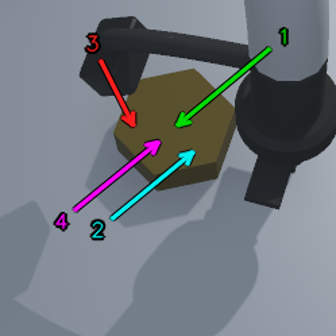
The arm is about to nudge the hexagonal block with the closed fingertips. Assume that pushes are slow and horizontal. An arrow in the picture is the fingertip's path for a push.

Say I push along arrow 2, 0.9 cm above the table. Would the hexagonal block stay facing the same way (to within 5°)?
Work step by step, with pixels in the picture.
The push goes from (112, 218) to (192, 152).
In the picture, it goes mostly right.
The center of mass is at (175, 129).
The push's line passes below the center of mass.
Pushing right, below the center of mass, turns it counterclockwise.
Answer: No
